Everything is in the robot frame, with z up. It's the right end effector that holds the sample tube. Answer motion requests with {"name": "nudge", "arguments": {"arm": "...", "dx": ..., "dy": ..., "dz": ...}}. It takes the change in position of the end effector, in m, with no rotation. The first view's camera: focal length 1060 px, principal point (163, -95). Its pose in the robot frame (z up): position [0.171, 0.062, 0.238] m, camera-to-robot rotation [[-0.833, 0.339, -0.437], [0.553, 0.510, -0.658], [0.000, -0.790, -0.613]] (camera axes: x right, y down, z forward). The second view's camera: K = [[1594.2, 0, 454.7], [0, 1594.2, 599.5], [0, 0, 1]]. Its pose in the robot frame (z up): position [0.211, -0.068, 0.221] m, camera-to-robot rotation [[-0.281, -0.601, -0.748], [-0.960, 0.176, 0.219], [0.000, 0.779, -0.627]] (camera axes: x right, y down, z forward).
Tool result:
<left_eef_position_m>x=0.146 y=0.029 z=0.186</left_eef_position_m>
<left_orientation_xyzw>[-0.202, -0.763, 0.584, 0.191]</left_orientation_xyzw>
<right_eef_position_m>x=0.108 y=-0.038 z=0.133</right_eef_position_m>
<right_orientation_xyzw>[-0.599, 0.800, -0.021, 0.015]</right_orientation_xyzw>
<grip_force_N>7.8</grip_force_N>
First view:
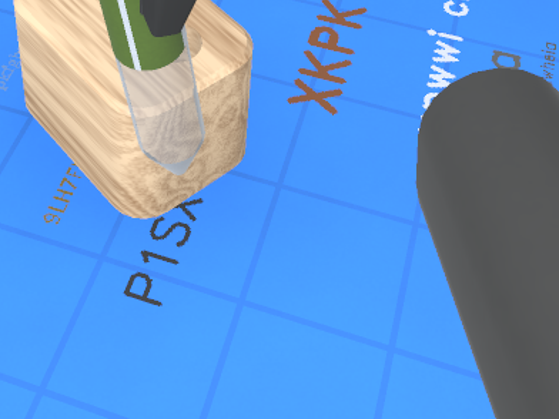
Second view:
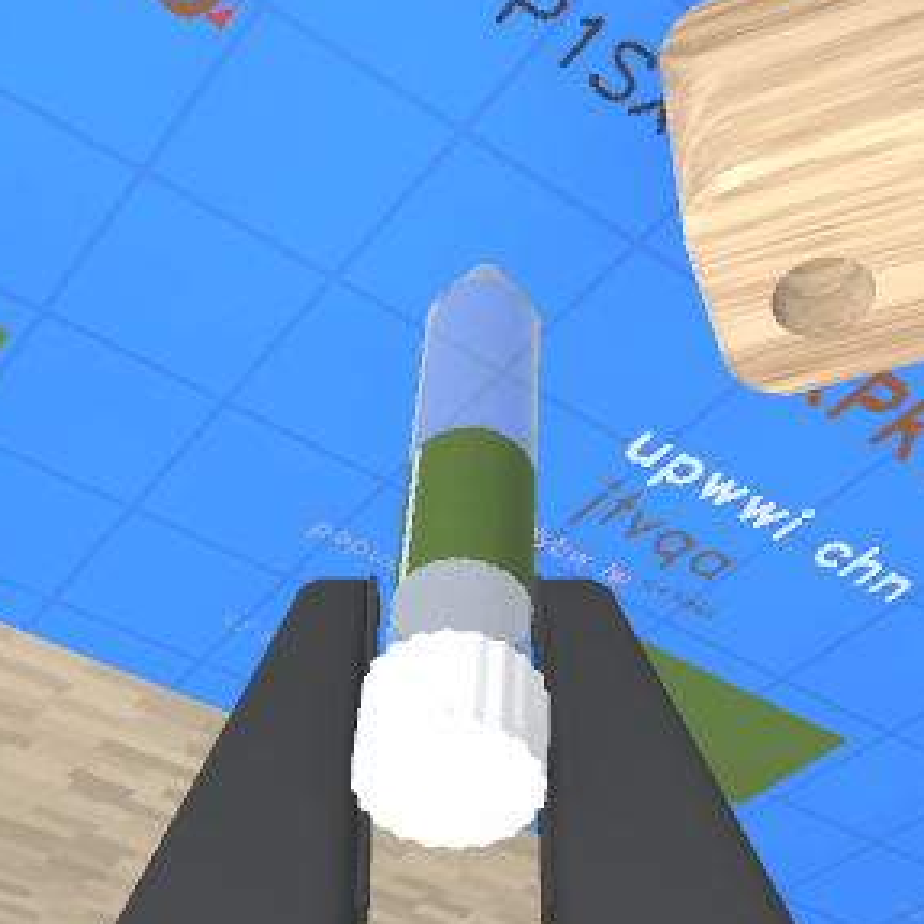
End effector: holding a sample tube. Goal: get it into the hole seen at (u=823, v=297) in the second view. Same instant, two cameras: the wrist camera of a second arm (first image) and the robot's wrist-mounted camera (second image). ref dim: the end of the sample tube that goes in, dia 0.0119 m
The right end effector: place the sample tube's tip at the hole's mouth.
{"name": "nudge", "arguments": {"arm": "right", "dx": -0.023, "dy": -0.036, "dz": -0.011}}

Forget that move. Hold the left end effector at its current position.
{"name": "nudge", "arguments": {"arm": "left", "dx": 0.000, "dy": 0.000, "dz": 0.000}}
